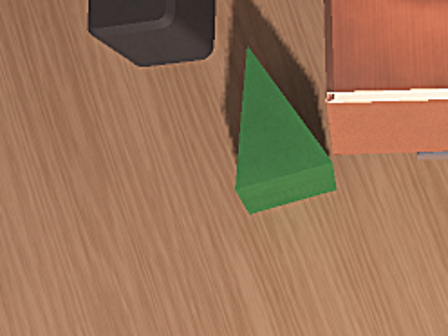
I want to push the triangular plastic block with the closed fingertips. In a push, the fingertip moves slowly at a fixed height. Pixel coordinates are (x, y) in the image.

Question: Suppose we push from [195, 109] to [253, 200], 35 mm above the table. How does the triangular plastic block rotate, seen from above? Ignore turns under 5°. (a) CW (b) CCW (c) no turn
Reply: b
